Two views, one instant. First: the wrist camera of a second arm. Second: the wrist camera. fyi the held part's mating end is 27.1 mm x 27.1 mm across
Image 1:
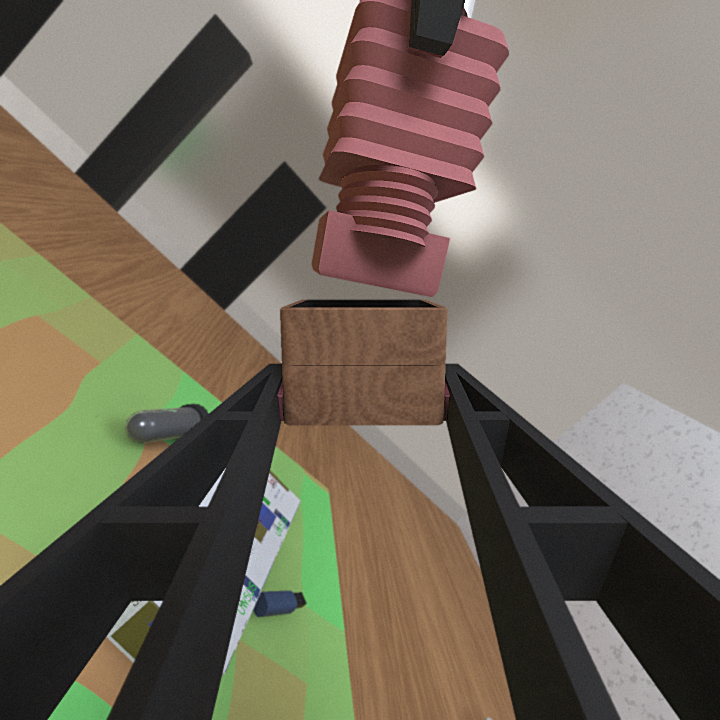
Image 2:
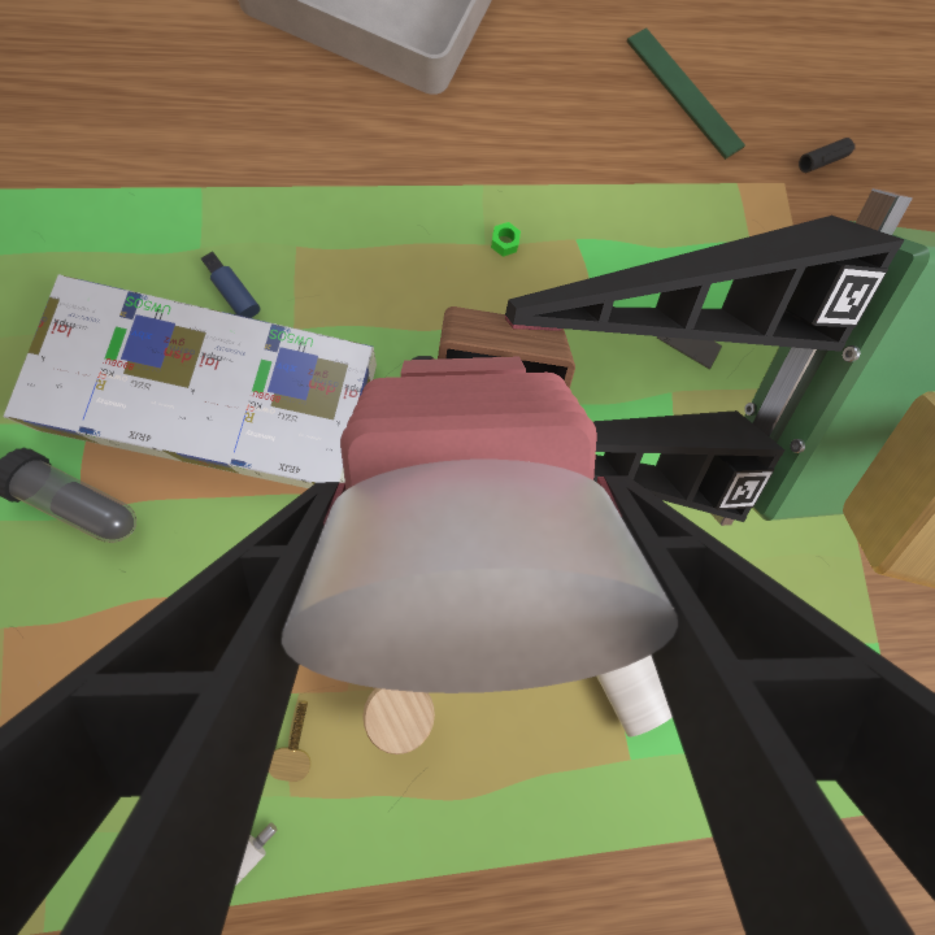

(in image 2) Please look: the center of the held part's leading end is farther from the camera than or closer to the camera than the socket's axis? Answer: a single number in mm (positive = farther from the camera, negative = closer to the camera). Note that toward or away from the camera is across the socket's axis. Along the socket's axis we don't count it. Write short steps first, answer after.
Image 2: tip at (463, 411), socket at (497, 411)
Image 1: tip at (367, 282), socket at (363, 302)
Let g be the gap along the axis, d the offset away from image 2's camera, and s the offset to the right in image 2
s ≈ -8.4 mm
In image 2 it looks -0.2 mm out along the axis: 0.49 g + 0.87 d + 0.05 s = -0.2
In image 1 it looks 5.0 mm out along the axis: 1.0 g - 0.01 d - 0.06 s = 5.0
Solving: g = 4.5 mm, d = -2.3 mm
Final answer: -2.3

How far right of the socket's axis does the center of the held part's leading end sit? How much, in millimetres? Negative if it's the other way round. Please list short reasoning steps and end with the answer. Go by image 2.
Tip at (463, 411), socket at (497, 411)
Gap along the axis ≈ 4.6 mm
Pushed straight in, it lands at (464, 402)
Its miss has a component of 33.0 px left
Scale that way ≈ 3.93 px/mm
Offset = 33.0 / 3.93 = 8.4 mm
Final answer: -8.4

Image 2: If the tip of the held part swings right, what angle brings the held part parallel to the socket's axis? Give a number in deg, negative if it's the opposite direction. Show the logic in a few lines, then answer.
Tip at (463, 411)
50 mm back along its center line: (471, 505)
If it were straight, that would be at (456, 551)
The difference has a component of 15.7 px right
At about 5.82 px/mm, that's 15.7 / 5.82 = 2.7 mm
Its rear end leans asin(2.7 / 50) = 3° that way, so its tip points left
Final answer: 3

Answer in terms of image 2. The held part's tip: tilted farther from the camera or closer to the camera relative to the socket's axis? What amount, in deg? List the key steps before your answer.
If it were straight, the held part would be seen about 29° from end-on
It's seen about 18° from end-on
Its rear end leans 29 - 18 = 11° closer to the camera, so its tip points farther from the camera
Final answer: 11° farther

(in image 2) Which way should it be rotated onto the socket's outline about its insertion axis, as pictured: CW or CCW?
CW

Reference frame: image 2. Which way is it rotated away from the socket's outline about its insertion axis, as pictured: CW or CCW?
CCW
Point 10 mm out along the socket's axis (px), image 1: (363, 258)
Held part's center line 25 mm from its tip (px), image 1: (388, 177)
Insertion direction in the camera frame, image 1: [0.00, 0.98, 0.20]
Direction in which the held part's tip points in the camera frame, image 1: [-0.20, 0.96, 0.21]
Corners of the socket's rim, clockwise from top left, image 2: (447, 348), (568, 367), (540, 465), (432, 450)
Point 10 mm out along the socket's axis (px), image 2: (497, 431)
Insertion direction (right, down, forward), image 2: [0.01, -0.58, 0.81]
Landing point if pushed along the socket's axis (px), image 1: (367, 300)

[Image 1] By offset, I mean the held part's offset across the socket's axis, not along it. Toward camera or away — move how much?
8.7 mm toward the camera.
